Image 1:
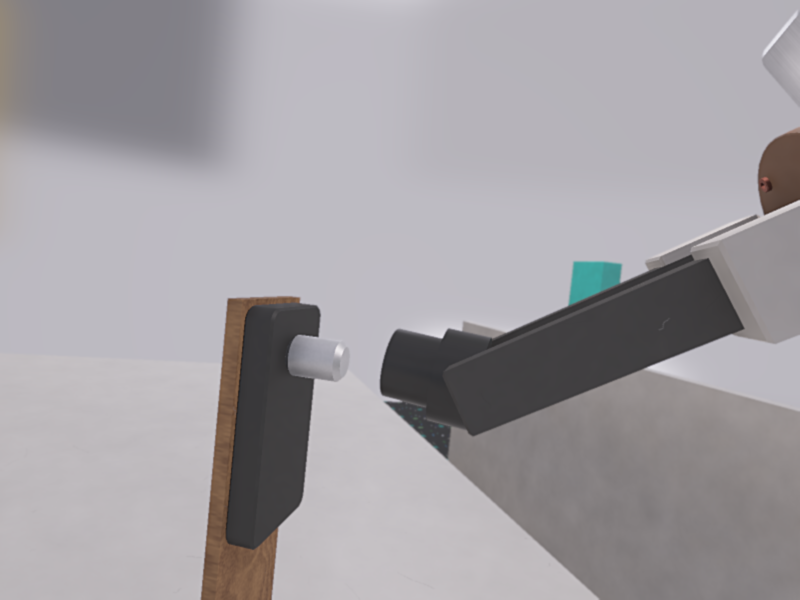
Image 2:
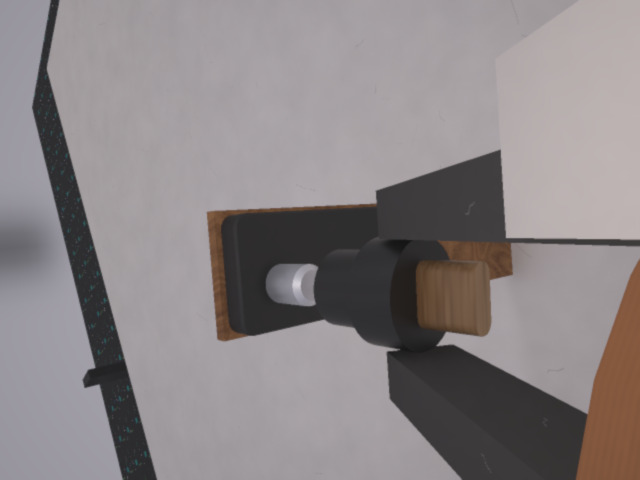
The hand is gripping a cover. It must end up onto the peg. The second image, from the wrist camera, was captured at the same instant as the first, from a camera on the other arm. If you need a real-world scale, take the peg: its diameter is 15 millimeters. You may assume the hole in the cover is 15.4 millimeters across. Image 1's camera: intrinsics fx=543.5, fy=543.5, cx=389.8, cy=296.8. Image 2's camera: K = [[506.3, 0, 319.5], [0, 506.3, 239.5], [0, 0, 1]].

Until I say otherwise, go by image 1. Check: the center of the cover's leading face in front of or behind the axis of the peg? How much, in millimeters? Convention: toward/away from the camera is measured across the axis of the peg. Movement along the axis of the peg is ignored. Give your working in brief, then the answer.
Image 1: leading end at (391, 362), peg at (344, 362)
Image 2: leading end at (339, 287), peg at (313, 285)
Let g be the gap along the axis, d the offset away from image 1's camera, and s the offset downward in image 1
s ≈ -2.4 mm
In image 1 it looks 16.1 mm out along the axis: 0.95 g + 0.3 d = 16.1
In image 2 it looks 0.0 mm across the axis (down is positive): -1.0 d - 0.01 s = 0.0
Solving: g = 16.9 mm, d = 0.0 mm
Answer: 0.0 mm

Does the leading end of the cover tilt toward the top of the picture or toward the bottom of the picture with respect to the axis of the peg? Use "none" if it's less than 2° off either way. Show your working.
Leading end at (391, 362)
10 mm back along its center line: (418, 368)
If it were straight, that would be at (418, 365)
The difference has a component of 2.8 px toward the bottom of the picture
At about 2.88 px/mm, that's 2.8 / 2.88 = 1.0 mm
Its rear end leans asin(1.0 / 10) = 6° that way, so its leading end points toward the top of the picture
Answer: Up
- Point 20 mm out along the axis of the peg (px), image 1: (398, 369)
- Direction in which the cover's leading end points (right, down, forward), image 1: [-0.94, -0.20, 0.26]
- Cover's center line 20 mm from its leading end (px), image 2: (389, 291)
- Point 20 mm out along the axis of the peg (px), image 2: (351, 287)
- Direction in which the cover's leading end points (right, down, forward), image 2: [-0.71, 0.00, 0.71]
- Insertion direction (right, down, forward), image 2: [-0.64, 0.03, 0.77]
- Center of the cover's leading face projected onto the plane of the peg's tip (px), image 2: (307, 285)
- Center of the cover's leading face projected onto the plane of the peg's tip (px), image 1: (345, 355)

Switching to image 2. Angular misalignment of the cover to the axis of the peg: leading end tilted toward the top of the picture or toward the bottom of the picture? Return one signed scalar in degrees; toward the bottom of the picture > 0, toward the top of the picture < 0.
-1

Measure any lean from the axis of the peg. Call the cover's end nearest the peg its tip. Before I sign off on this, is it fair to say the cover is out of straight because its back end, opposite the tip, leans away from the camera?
Yes

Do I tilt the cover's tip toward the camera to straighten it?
No.
